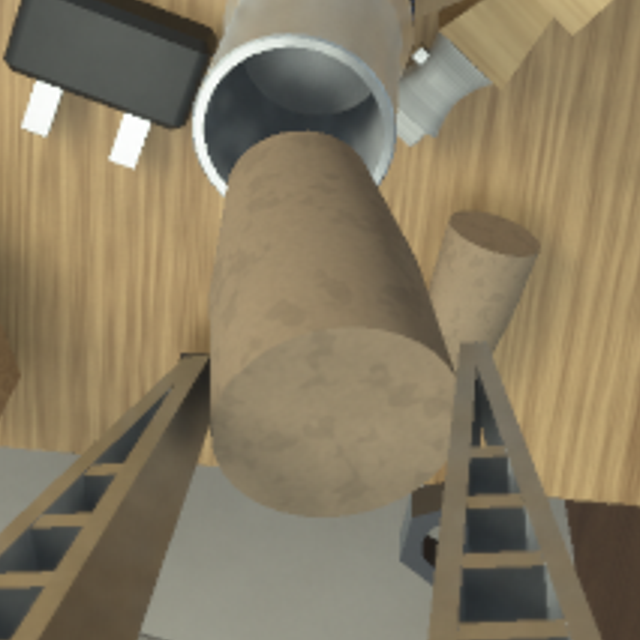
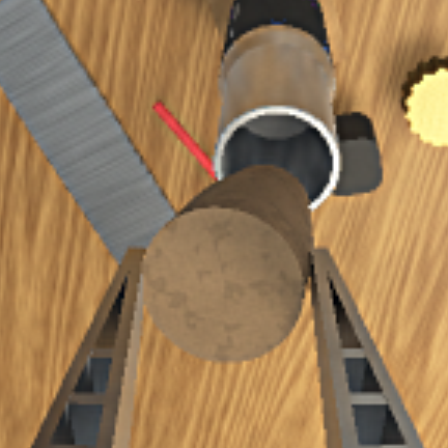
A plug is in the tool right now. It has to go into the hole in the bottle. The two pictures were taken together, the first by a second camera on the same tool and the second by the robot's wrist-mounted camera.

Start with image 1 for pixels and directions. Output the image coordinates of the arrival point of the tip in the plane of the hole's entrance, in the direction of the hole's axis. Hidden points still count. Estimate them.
(311, 135)
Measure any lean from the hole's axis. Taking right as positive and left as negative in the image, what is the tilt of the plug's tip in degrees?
-12°
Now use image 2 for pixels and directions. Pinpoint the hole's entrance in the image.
(276, 165)
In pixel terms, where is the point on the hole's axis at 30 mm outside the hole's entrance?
(276, 237)
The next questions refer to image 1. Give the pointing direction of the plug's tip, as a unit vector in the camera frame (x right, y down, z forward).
[-0.18, -0.56, 0.81]
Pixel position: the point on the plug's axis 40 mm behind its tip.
(338, 421)
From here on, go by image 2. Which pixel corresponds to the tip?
(264, 208)
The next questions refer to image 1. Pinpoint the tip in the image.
(299, 193)
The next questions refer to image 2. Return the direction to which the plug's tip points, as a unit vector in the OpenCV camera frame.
[0.20, -0.24, 0.95]
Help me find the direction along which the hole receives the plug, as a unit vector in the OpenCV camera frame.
[0.06, -0.44, 0.90]
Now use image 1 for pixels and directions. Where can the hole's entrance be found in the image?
(293, 133)
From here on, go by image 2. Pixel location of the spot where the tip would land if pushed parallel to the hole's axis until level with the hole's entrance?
(266, 163)
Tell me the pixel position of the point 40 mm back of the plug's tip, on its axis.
(221, 285)
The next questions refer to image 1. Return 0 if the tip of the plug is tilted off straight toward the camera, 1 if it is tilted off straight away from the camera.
0
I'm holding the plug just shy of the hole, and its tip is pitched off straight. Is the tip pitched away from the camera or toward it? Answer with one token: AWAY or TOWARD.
TOWARD
